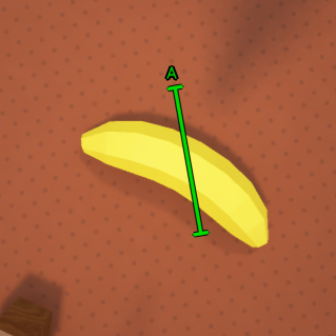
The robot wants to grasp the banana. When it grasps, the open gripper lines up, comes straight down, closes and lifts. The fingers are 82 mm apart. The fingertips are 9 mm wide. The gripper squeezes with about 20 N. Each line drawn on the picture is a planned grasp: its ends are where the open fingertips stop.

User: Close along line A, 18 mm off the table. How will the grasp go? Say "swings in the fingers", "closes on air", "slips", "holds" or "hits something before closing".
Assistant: slips
